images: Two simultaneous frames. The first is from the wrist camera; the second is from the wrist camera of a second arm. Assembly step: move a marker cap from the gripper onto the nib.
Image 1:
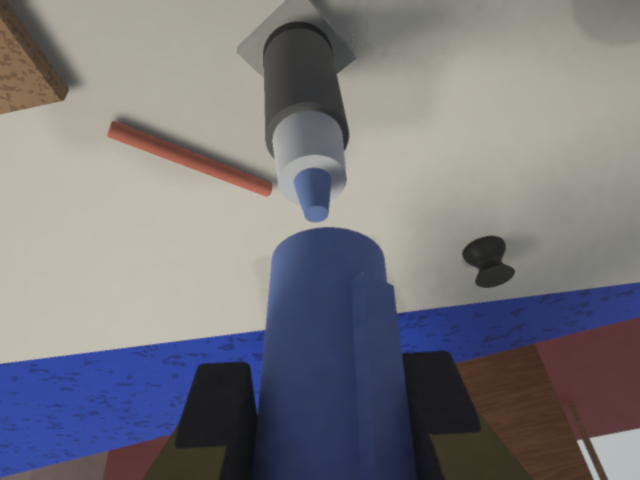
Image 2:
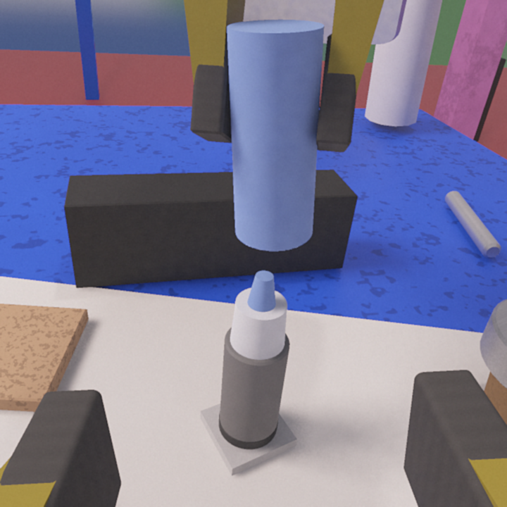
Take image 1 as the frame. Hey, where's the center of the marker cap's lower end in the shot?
[328, 262]
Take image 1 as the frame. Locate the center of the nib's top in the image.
[316, 214]
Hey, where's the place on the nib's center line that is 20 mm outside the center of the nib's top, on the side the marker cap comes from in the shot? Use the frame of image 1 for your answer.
[326, 303]
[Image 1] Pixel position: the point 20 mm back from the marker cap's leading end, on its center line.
[329, 375]
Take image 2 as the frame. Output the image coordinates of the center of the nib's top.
[264, 275]
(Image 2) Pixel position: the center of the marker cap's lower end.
[273, 231]
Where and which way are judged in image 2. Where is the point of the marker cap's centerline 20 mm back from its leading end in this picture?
[274, 155]
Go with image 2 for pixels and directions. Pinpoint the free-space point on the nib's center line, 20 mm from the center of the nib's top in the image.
[272, 208]
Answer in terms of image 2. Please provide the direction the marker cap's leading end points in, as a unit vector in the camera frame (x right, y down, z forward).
[0.02, 0.84, 0.54]
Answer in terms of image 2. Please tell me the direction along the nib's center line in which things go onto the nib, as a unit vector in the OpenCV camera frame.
[-0.08, 0.84, 0.54]
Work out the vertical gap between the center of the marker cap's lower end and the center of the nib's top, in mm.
13
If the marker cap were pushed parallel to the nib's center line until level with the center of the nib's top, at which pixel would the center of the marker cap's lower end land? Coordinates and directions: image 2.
[268, 273]
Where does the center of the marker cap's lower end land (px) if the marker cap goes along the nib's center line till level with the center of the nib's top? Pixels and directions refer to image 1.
[321, 208]
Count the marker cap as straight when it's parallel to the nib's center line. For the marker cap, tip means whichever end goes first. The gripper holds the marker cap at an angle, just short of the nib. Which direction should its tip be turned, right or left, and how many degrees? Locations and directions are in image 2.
Left, 5 degrees
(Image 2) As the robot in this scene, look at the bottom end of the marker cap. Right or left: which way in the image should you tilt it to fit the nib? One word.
left
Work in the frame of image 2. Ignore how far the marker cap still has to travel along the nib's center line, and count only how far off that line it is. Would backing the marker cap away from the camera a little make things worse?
Yes
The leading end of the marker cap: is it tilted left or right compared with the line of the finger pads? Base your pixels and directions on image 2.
right
